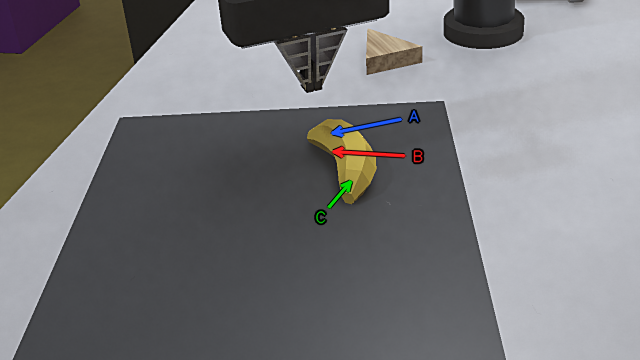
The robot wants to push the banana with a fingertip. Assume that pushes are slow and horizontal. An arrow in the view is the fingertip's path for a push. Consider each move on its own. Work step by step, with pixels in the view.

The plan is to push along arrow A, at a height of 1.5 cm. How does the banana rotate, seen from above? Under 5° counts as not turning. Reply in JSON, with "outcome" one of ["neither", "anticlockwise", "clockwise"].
Center of mass: (346, 152)
Path: (400, 119) to (333, 132)
Looking along the push, its line passes 3.4 cm right of the center of mass.
Pushing on the right turns it counterclockwise.
Answer: {"outcome": "anticlockwise"}

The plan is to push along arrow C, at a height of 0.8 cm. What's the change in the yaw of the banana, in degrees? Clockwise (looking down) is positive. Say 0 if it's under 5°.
Center of mass: (346, 152)
Path: (329, 206) to (350, 182)
Looking along the push, its line passes 1.9 cm right of the center of mass.
Pushing on the right turns it counterclockwise.
Answer: -16
